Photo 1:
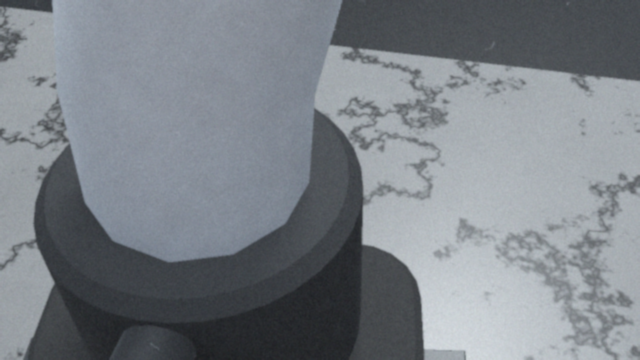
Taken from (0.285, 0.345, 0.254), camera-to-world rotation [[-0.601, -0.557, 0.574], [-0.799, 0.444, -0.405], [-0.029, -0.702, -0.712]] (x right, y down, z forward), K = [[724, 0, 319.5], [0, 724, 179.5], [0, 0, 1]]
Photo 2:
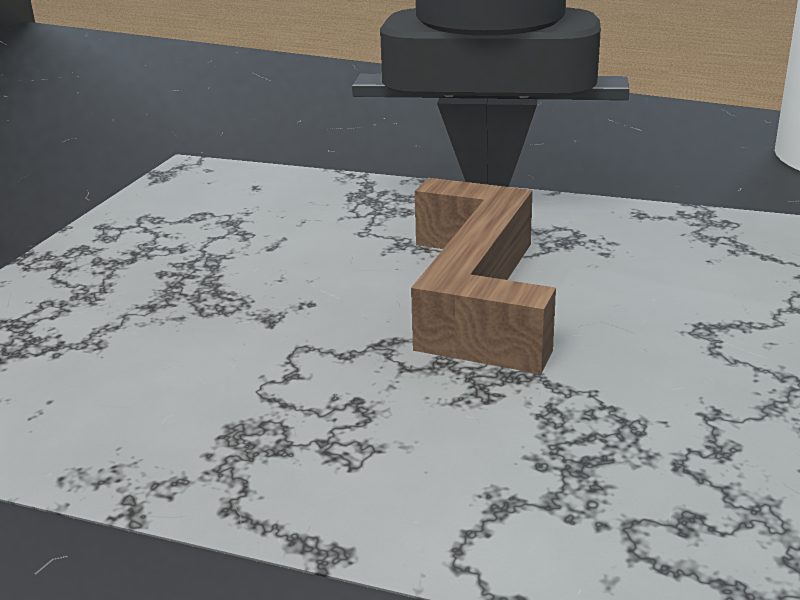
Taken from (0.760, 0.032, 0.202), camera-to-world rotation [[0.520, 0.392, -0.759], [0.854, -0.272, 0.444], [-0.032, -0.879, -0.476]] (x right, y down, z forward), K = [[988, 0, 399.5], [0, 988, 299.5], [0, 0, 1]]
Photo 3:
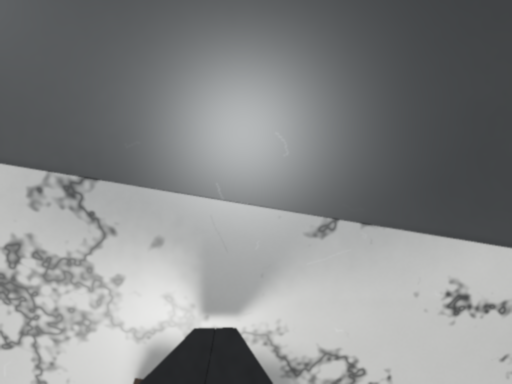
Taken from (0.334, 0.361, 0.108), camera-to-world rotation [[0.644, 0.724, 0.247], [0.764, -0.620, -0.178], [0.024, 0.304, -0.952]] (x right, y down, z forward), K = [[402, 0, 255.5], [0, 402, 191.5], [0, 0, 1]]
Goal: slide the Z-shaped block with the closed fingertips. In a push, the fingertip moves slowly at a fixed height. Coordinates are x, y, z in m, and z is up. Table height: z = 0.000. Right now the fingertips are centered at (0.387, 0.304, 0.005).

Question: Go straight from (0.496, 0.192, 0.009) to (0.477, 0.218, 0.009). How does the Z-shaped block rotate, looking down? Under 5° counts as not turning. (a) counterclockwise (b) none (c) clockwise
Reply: b
